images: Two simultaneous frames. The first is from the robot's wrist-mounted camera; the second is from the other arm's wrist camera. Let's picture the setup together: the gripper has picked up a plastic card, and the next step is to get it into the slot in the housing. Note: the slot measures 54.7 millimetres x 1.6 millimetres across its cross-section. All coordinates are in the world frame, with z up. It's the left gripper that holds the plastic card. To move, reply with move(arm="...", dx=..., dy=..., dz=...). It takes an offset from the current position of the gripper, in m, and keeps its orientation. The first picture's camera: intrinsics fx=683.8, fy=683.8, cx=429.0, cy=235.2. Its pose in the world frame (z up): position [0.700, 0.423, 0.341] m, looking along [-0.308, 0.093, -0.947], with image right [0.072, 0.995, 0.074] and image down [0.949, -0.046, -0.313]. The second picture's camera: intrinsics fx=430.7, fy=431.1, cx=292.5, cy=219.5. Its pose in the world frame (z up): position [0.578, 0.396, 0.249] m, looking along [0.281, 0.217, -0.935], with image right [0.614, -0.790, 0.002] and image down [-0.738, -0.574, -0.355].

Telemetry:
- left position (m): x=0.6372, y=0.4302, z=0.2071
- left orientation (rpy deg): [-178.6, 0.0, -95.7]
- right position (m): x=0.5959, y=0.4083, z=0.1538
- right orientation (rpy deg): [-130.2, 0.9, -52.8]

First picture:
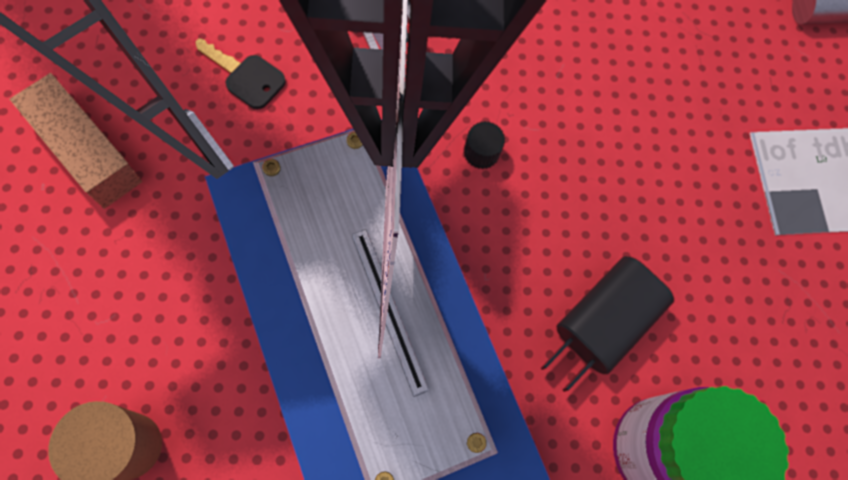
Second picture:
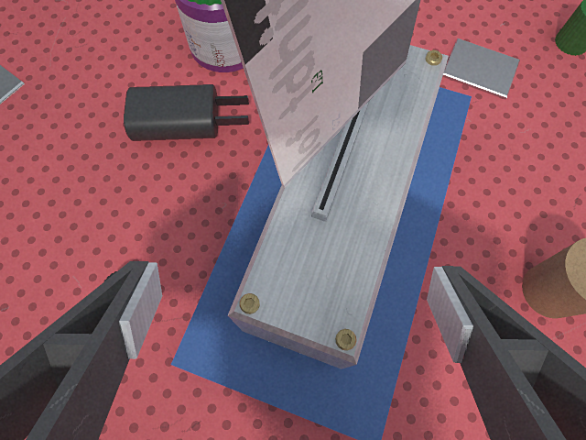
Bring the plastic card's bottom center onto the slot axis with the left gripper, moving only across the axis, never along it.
move(arm="left", dx=0.0072, dy=0.0018, dz=0.0000)
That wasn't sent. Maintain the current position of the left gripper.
move(arm="left", dx=0.0000, dy=0.0000, dz=0.0000)
